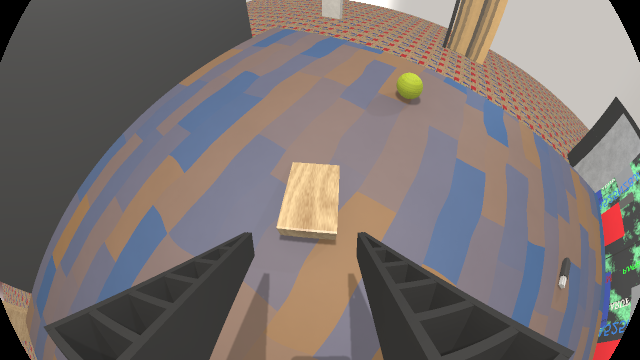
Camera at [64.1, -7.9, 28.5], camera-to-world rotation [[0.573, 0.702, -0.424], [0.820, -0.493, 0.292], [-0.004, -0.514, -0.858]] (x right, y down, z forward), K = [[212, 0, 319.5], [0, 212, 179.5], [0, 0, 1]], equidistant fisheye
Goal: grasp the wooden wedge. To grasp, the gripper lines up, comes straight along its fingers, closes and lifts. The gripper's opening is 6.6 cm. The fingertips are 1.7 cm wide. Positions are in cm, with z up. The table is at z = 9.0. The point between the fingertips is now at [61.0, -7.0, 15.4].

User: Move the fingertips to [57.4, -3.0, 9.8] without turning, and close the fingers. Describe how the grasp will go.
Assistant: A finger hits the wooden wedge on the way in.

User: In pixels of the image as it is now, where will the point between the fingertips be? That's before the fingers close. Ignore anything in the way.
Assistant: [322, 206]

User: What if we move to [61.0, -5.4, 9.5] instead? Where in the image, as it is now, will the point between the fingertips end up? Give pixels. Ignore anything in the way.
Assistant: [323, 250]

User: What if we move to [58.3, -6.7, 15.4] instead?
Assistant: [286, 209]

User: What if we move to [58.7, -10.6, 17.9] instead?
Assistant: [223, 233]

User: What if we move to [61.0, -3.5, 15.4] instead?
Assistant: [349, 215]

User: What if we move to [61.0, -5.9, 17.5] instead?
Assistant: [318, 225]

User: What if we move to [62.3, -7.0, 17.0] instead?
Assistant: [316, 257]

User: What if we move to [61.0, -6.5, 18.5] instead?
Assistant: [308, 225]
